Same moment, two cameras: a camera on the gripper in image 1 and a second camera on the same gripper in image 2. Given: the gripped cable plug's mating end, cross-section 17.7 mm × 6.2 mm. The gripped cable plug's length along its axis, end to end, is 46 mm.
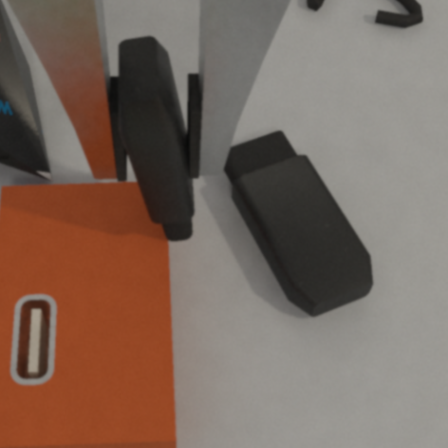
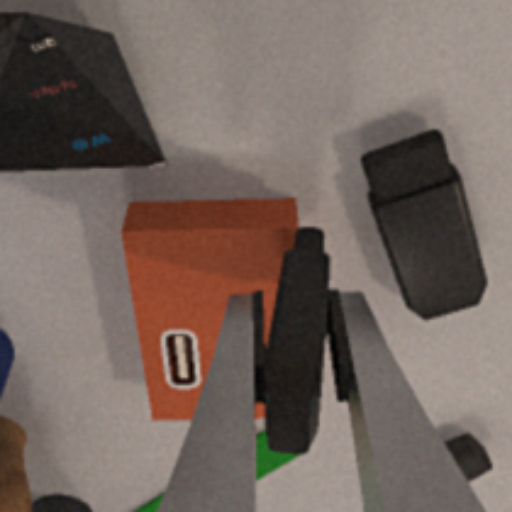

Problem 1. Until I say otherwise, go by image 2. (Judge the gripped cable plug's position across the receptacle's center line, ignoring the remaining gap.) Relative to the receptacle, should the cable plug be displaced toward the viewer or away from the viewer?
Away from the viewer
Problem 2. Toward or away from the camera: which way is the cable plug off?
Toward the camera
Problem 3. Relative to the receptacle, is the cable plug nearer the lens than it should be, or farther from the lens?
Nearer
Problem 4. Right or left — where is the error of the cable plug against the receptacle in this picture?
Right
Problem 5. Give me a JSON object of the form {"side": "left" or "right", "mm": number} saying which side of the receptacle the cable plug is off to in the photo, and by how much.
{"side": "right", "mm": 29.9}
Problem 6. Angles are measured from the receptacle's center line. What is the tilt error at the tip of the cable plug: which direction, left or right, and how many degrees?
Right, 9°
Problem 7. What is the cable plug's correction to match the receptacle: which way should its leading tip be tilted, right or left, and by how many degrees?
Left, 9 degrees
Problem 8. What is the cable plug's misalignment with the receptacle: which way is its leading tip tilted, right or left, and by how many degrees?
Right, 9 degrees
